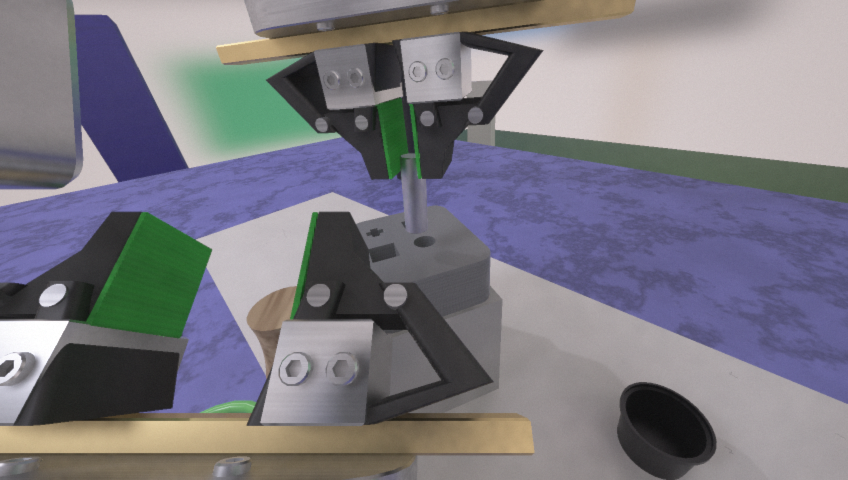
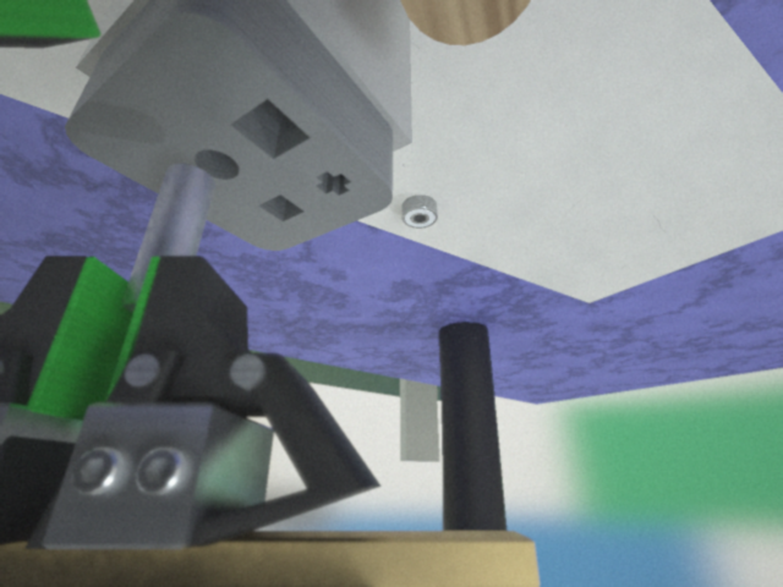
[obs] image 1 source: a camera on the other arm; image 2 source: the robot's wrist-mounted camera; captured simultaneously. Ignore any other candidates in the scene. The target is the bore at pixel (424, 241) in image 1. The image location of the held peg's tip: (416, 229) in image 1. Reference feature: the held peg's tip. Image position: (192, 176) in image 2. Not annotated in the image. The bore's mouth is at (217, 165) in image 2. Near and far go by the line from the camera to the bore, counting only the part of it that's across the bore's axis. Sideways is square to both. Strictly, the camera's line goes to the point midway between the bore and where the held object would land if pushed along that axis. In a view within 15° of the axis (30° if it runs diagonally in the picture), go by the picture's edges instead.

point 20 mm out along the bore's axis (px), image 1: (420, 203)
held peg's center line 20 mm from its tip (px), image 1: (414, 185)
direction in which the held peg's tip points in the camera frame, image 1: [0.03, 0.89, 0.45]
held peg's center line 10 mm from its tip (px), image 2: (180, 214)
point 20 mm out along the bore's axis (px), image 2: (200, 230)
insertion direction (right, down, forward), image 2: [0.00, -0.90, 0.44]
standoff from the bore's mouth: 11 mm
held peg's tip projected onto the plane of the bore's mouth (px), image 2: (203, 139)
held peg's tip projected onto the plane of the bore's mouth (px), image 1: (419, 251)
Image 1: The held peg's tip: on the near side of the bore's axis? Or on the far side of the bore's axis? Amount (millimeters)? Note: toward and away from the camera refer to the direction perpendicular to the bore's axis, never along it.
8 mm to the near side
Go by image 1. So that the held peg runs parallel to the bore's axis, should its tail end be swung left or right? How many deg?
3 degrees left
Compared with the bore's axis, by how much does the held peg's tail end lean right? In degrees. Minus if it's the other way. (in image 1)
3
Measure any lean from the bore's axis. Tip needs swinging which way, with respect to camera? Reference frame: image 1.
Away from the camera.
